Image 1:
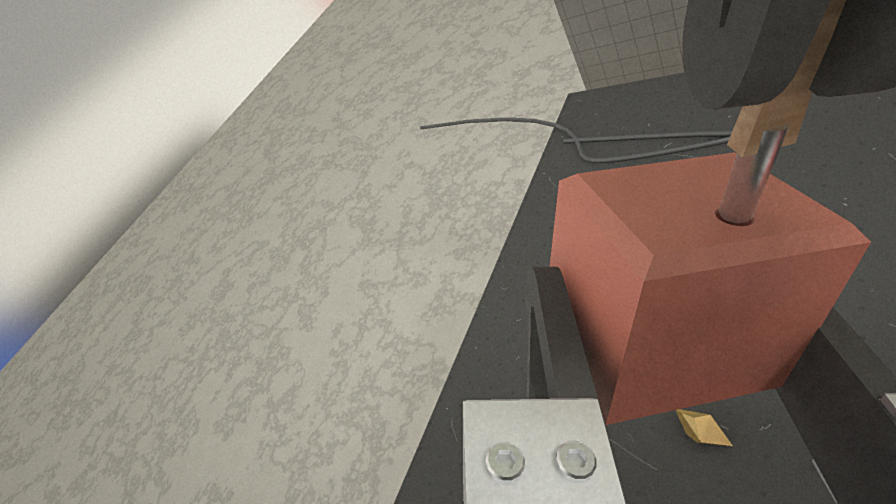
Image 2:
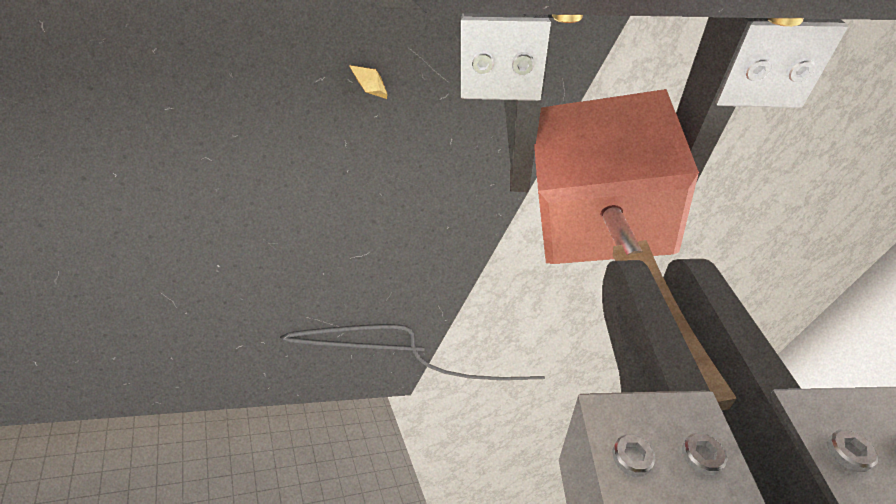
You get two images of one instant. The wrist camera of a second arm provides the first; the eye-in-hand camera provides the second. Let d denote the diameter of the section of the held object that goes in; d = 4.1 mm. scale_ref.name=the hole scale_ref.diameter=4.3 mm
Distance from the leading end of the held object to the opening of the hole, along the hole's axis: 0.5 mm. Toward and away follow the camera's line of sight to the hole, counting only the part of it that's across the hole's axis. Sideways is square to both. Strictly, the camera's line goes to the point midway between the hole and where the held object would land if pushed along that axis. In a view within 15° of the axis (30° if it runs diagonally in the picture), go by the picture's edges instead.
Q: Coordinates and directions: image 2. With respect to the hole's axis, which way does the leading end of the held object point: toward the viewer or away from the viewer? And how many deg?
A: away, 7°

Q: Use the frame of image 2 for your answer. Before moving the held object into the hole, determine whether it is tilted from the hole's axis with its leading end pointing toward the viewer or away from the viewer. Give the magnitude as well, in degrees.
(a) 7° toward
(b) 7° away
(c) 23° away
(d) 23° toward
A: b
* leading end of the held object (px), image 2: (611, 214)
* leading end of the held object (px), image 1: (735, 213)
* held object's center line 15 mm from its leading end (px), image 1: (772, 113)
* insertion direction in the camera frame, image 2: [0.06, -0.78, 0.62]

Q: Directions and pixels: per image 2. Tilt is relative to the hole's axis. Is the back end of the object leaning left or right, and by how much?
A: Right, 10°

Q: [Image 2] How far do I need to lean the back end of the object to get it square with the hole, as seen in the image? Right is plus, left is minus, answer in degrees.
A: -10°
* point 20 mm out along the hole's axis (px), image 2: (627, 290)
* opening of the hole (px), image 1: (734, 216)
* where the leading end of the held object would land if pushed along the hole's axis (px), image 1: (734, 216)
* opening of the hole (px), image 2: (611, 212)

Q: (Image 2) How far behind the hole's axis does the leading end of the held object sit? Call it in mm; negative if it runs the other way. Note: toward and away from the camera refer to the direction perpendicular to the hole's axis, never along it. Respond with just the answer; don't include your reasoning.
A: 0.0
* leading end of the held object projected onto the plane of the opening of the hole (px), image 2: (611, 212)
